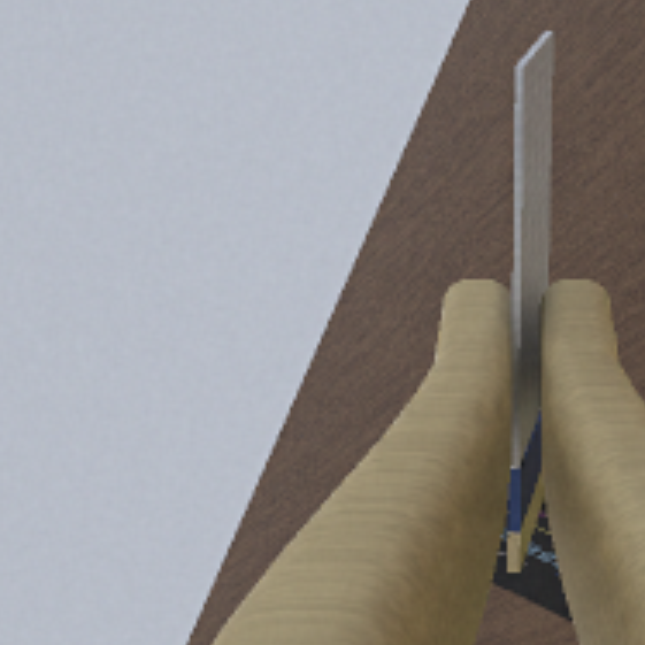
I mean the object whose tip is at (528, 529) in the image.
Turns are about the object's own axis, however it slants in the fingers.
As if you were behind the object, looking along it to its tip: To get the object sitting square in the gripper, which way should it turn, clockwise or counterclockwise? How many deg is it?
Counterclockwise, 9 degrees

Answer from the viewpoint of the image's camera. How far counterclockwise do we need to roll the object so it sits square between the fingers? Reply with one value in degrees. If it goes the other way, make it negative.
+9

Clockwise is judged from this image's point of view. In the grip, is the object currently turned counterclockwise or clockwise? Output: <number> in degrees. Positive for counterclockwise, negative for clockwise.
-9
